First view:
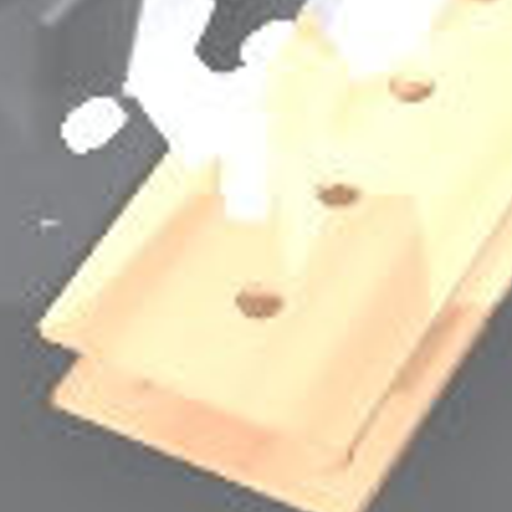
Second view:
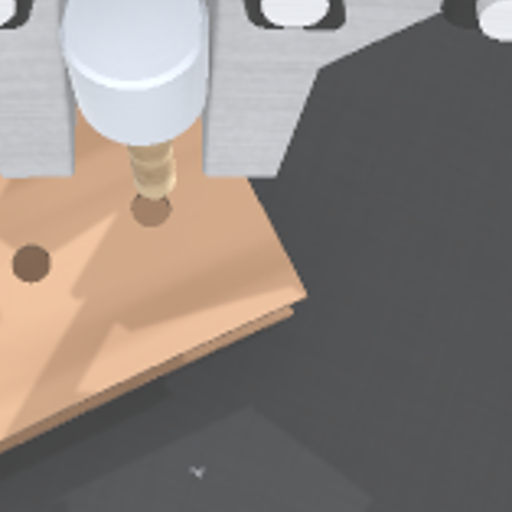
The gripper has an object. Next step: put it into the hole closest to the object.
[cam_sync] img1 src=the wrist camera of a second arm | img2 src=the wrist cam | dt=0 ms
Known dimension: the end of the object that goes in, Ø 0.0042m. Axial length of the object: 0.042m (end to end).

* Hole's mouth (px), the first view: (260, 300)
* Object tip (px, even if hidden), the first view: (248, 207)
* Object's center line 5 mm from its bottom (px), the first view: (247, 168)
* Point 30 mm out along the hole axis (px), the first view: (236, 76)
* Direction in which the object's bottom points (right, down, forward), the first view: [-0.07, 0.62, 0.78]
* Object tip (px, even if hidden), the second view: (154, 181)
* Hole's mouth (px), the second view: (150, 208)
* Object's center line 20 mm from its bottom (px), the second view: (146, 117)
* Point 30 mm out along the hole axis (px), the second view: (162, 120)
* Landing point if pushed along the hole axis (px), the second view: (150, 212)
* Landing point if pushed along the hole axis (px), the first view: (257, 296)
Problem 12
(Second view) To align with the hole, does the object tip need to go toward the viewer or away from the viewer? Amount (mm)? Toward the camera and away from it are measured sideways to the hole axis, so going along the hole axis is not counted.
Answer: Away, 0.5 mm
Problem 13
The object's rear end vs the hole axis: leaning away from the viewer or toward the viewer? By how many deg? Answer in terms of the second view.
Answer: Toward, 1°
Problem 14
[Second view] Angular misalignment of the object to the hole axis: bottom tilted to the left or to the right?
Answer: Right
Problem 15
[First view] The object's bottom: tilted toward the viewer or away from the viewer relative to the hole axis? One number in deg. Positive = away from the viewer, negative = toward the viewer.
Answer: -2
